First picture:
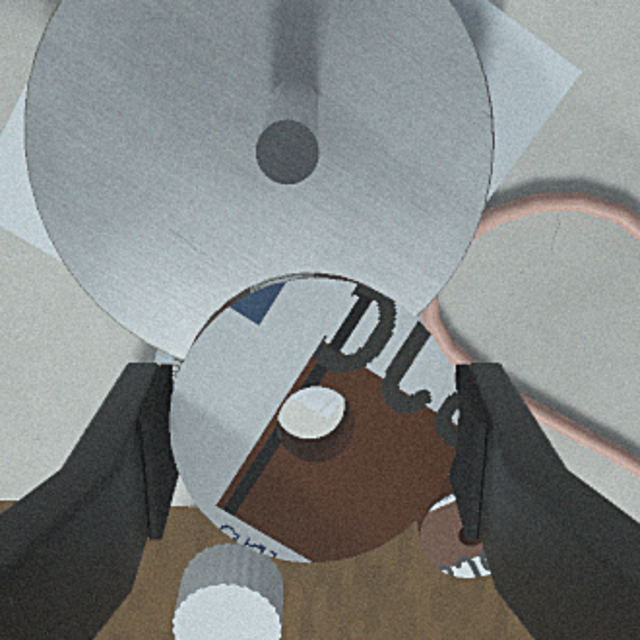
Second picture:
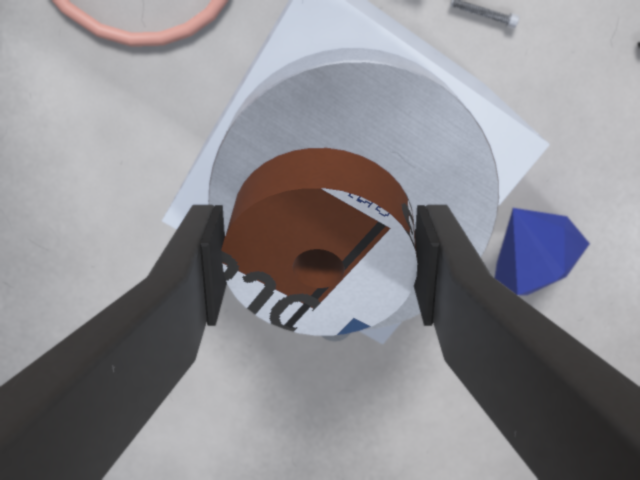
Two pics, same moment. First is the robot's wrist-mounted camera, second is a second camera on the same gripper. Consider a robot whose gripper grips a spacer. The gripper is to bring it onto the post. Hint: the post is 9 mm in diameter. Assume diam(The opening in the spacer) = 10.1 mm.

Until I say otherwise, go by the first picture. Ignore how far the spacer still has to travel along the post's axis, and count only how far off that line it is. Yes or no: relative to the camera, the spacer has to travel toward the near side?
Yes
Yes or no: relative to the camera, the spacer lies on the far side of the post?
Yes
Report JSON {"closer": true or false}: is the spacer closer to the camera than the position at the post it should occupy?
{"closer": false}
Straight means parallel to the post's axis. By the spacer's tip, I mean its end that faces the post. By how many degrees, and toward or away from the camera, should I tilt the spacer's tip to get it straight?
14 degrees, toward the camera.
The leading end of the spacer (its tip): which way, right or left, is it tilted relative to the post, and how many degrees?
Left, 3°
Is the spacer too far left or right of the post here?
right
